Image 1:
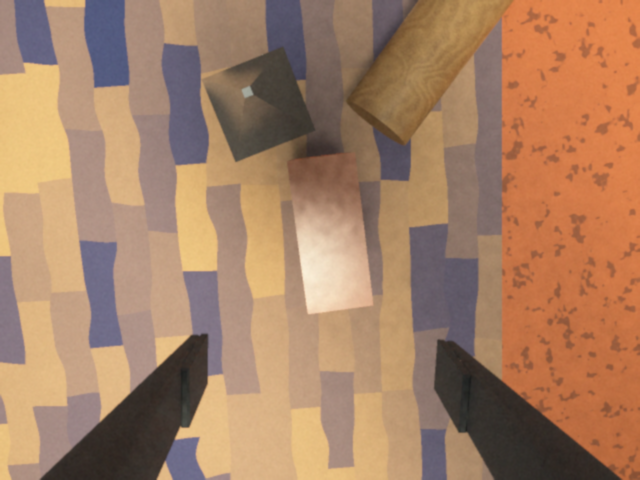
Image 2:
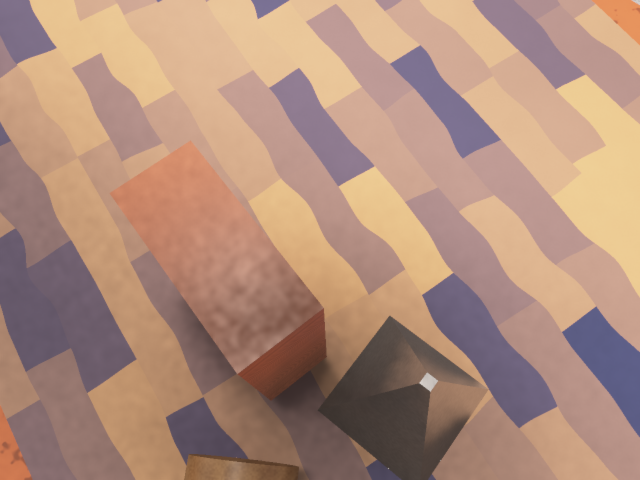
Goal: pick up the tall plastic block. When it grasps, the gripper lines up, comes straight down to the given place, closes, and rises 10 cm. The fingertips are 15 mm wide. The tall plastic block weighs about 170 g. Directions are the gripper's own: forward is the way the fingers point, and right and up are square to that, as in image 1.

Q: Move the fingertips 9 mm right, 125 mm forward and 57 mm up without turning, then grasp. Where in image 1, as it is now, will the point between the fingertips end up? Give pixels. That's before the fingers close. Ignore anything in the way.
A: [335, 155]

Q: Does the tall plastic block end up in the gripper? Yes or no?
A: Yes

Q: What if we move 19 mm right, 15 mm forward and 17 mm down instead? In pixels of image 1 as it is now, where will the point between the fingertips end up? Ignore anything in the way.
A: [378, 397]

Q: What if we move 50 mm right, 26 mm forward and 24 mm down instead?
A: [466, 405]

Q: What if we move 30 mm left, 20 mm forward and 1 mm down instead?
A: [223, 339]

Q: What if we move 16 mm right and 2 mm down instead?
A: [380, 369]

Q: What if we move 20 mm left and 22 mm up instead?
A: [251, 280]

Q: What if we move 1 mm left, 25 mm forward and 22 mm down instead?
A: [315, 395]

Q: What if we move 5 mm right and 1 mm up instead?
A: [342, 357]

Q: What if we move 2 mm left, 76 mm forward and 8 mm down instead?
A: [311, 311]
